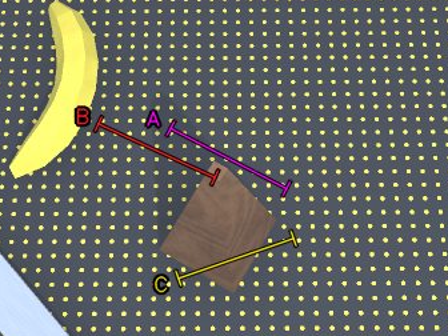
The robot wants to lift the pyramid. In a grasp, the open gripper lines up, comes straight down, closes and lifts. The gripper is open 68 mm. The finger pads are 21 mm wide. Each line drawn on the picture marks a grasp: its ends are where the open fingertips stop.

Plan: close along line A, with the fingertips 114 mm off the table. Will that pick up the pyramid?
Yes
